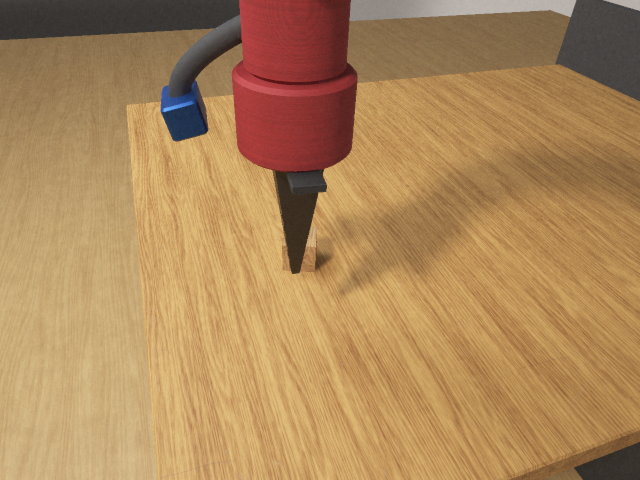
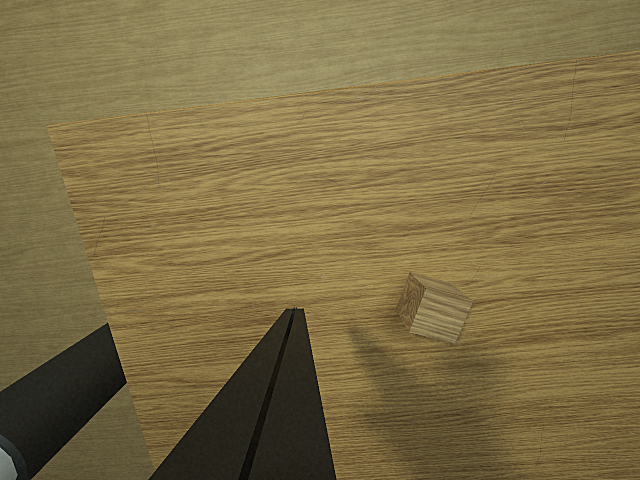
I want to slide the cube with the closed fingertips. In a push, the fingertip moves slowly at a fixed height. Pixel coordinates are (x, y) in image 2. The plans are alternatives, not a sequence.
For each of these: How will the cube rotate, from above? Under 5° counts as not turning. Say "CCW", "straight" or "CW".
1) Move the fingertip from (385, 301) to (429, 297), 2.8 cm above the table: CW
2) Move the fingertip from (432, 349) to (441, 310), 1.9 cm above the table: CCW
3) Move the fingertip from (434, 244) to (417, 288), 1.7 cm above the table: CCW
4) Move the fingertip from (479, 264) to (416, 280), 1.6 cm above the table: CCW
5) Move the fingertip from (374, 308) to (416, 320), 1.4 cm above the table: CCW
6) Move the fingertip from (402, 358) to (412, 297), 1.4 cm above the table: CW
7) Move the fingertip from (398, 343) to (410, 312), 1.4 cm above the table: CW
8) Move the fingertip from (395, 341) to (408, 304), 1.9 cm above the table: CW
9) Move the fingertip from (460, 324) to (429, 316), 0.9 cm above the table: CW
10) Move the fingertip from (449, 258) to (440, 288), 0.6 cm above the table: CW
